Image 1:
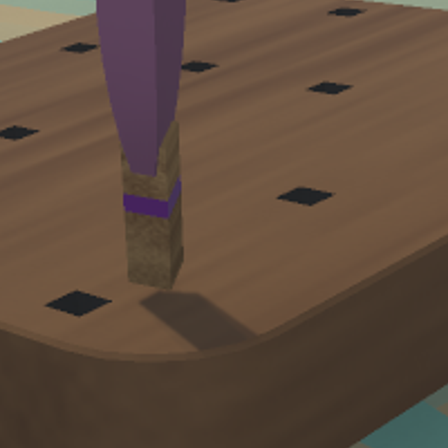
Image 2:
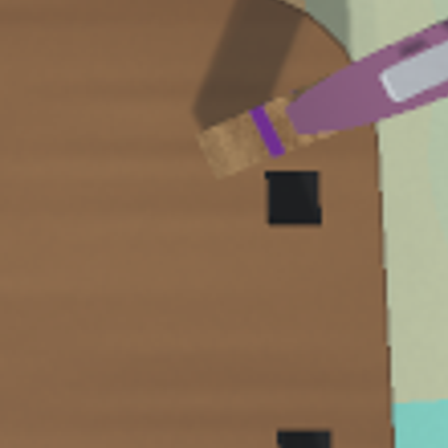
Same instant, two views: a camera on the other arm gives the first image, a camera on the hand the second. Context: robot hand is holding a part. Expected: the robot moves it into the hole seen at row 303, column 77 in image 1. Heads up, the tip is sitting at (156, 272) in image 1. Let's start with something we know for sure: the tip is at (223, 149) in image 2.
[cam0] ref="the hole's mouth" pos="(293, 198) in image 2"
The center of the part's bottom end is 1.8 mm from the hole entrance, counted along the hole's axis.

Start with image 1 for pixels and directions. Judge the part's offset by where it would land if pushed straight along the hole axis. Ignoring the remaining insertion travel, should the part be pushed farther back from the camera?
No.
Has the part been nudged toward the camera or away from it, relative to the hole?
Away from it
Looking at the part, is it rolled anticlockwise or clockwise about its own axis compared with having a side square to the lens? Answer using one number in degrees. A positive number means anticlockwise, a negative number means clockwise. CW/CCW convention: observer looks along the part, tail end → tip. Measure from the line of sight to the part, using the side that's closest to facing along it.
-18.3
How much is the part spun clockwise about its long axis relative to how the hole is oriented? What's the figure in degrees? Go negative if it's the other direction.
-22.1
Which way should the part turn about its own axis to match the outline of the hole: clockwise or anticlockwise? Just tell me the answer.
Clockwise
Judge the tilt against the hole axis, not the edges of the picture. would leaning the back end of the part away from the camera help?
yes
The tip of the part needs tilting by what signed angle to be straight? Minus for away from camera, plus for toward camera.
+21.2°
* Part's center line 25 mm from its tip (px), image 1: (144, 40)
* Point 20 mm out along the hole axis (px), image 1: (63, 83)
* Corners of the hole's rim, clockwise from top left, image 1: (42, 305), (76, 290), (112, 301), (79, 317)
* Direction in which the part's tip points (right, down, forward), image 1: [0.12, 0.82, 0.56]
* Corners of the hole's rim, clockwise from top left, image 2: (265, 171), (318, 170), (321, 225), (267, 226)
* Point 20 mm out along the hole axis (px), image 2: (379, 212)
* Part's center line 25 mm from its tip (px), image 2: (407, 72)
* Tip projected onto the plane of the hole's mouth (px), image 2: (216, 148)
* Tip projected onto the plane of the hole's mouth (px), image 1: (157, 292)
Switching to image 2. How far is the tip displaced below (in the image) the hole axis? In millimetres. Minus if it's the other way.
-3
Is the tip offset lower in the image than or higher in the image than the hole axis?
Higher
